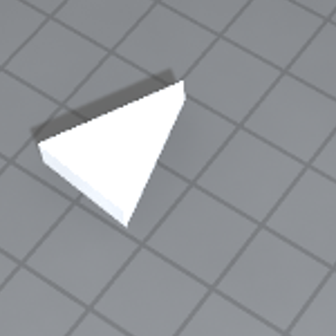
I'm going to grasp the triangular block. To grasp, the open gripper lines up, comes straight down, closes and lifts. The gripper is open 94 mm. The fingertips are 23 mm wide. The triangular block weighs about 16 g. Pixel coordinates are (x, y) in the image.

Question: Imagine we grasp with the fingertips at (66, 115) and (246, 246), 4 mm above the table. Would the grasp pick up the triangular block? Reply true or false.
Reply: true
